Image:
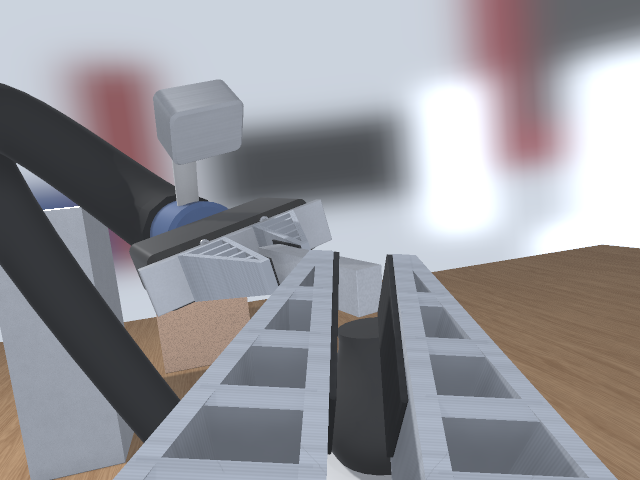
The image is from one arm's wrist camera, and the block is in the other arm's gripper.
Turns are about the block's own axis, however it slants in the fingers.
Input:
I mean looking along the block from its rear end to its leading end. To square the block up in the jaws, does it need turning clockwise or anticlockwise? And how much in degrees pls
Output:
13 deg clockwise
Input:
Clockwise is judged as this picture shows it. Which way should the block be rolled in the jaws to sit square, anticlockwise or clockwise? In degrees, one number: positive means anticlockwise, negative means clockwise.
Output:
13
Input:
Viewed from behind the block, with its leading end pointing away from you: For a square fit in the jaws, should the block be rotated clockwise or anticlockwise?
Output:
Clockwise
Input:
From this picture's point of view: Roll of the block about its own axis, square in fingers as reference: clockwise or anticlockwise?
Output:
Clockwise
